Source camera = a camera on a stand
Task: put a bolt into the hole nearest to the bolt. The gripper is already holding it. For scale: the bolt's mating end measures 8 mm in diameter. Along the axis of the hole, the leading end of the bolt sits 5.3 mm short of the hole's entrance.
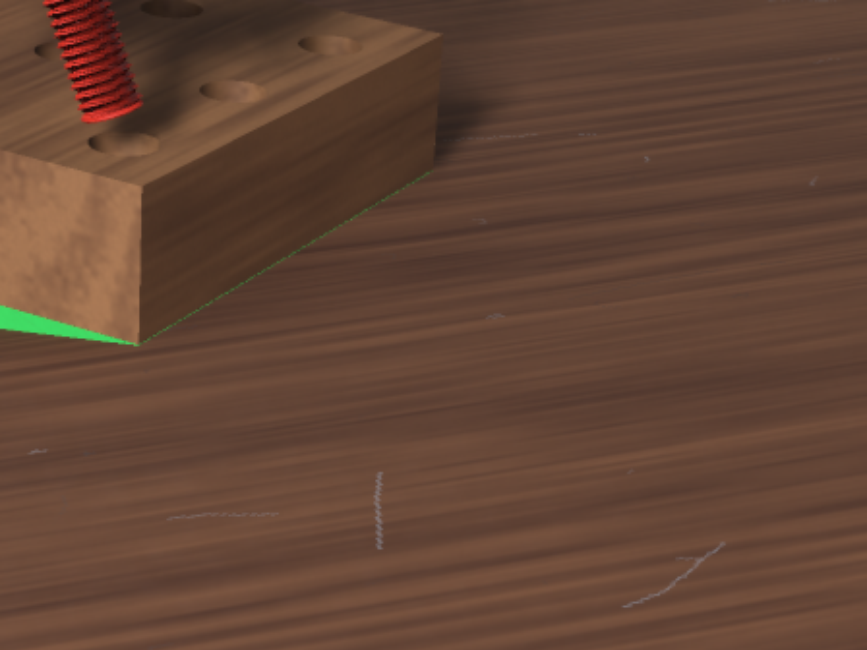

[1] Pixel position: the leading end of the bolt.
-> (113, 113)
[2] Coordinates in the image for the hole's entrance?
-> (124, 143)
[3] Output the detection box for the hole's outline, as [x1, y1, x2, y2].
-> [87, 131, 161, 156]
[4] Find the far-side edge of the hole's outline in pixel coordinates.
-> (124, 131)
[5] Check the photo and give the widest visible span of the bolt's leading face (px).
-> 64 px
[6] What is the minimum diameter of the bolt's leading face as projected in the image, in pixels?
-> 10 px
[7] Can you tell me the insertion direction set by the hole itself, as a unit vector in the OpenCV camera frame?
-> [-0.08, 0.88, 0.47]
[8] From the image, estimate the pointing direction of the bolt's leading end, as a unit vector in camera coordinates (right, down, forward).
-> [0.27, 0.90, 0.35]
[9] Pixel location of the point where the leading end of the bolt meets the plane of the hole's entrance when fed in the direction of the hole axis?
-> (112, 155)
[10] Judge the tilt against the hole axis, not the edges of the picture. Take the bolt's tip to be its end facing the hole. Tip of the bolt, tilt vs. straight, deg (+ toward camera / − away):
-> 9.2°
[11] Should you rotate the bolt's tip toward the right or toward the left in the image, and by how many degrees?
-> Toward the left, 19.1°
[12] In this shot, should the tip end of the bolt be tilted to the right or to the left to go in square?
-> It should be tilted to the left.
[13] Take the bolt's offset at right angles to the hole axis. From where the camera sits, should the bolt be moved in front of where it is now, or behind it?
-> behind
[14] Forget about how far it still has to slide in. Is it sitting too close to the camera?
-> Yes
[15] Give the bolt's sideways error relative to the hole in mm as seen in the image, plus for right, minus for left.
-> -1.4 mm
